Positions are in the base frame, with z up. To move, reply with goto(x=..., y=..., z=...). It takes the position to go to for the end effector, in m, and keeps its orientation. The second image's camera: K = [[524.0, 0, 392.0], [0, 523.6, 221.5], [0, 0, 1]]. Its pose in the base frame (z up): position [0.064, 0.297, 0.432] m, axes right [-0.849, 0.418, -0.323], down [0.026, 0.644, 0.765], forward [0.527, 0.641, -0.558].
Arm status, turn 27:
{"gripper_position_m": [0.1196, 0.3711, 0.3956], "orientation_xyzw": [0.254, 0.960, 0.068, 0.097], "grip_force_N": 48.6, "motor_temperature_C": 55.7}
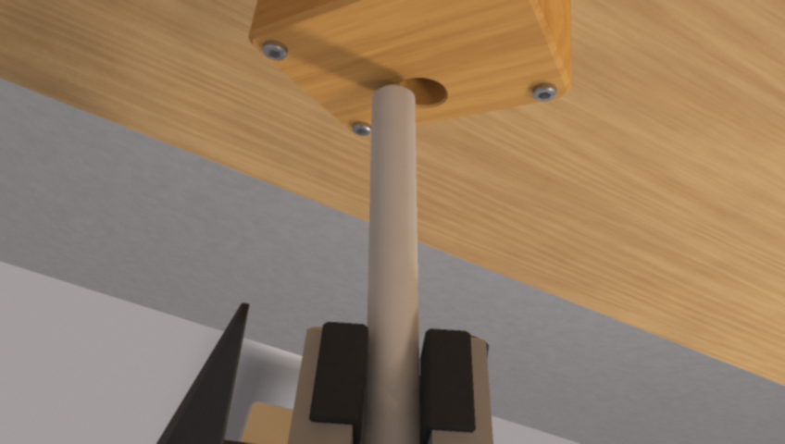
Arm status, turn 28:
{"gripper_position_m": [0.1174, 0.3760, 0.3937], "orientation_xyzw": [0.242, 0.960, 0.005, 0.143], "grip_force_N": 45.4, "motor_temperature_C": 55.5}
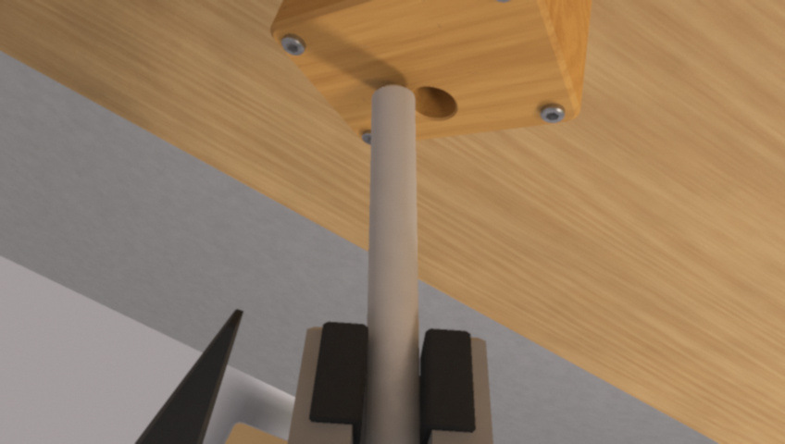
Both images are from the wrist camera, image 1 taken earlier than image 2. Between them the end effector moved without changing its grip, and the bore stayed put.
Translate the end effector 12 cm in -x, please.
goto(x=-0.0026, y=0.3760, z=0.3937)
